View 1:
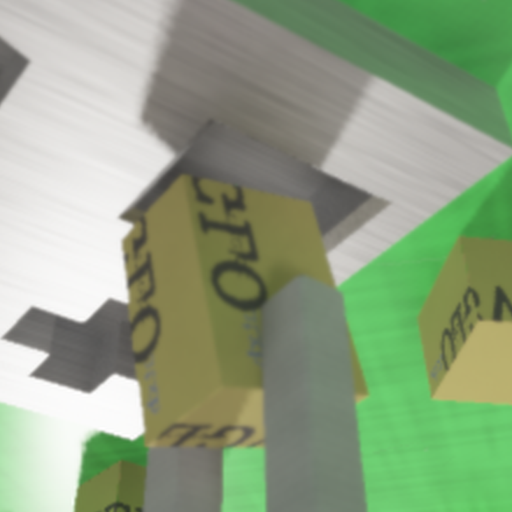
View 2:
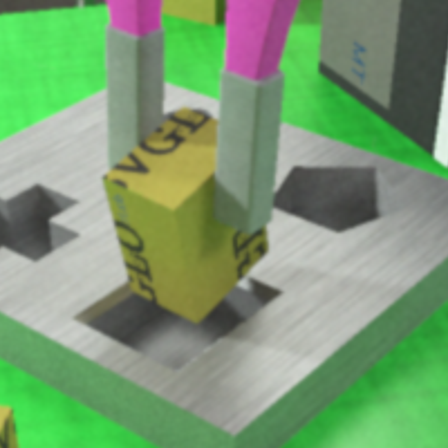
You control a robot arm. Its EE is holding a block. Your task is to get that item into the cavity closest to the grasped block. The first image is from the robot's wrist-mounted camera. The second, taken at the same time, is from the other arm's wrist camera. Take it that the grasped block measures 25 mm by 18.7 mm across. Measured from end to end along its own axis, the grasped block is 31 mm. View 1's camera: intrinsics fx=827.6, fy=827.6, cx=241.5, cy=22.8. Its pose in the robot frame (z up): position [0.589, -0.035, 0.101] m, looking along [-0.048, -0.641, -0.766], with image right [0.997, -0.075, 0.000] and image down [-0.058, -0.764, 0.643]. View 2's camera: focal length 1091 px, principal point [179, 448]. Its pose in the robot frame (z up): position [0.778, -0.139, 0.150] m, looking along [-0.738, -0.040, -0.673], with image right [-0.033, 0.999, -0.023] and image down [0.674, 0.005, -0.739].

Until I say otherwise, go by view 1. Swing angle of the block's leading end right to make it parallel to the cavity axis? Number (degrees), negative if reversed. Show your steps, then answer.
Leading end at [216, 219]
30 mm back along its center line: [257, 410]
If it were straight, that would be at [211, 405]
The difference has a component of 45.7 px right
At about 7.41 px/mm, that's 45.7 / 7.41 = 6.2 mm
Its rear end leans asin(6.2 / 30) = 12° that way, so its leading end points left
Answer: 12
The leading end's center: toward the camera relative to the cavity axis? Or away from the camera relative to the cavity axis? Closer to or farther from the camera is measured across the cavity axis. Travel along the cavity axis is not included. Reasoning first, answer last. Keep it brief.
View 1: leading end at [216, 219], cavity at [252, 210]
View 2: leading end at [200, 271], cavity at [179, 305]
Let g be the gap along the axis, d the offset away from view 1's camera, and s the offset to the right in view 1
s ≈ -6.0 mm
In view 1 it looks 1.4 mm out along the axis: 0.8 g + 0.61 d + 0.02 s = 1.4
In view 2 it looks 4.9 mm across the axis (right is positive): -0.99 d - 0.13 s = 4.9
Solving: g = 5.1 mm, d = -4.2 mm
Answer: Toward
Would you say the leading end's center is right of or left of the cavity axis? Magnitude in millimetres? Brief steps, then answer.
Leading end at [216, 219], cavity at [252, 210]
Gap along the axis ≈ 5.0 mm
Pushed straight in, it lands at [217, 194]
Its miss has a component of 35.6 px left
Scale that way ≈ 5.98 px/mm
Offset = 35.6 / 5.98 = 6.0 mm
Answer: Left, 6.0 mm
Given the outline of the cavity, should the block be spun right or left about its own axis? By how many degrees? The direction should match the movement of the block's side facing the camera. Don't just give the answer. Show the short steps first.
Across its leading end, its midline runs from [150, 207] to [276, 231]
Matched to the cavity, that would run from [149, 207] to [277, 230]
So it's rolled about 1° right
Answer: Left, 1°
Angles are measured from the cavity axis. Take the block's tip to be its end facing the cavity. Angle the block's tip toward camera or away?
away
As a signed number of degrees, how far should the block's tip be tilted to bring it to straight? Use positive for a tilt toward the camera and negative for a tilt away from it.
-6°
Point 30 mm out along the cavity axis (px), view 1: [255, 383]
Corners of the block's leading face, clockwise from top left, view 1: [182, 173], [310, 201], [245, 259], [120, 238]
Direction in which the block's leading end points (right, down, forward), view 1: [-0.20, -0.71, 0.68]
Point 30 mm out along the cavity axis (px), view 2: [175, 179]
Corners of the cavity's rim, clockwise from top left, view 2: [84, 317], [181, 253], [271, 292], [176, 363]
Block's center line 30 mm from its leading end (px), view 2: [180, 161]
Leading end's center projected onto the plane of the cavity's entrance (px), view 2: [200, 290]
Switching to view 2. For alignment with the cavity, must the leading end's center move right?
No
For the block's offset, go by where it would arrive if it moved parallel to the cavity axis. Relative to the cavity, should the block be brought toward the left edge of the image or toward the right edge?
It should be brought toward the left edge.
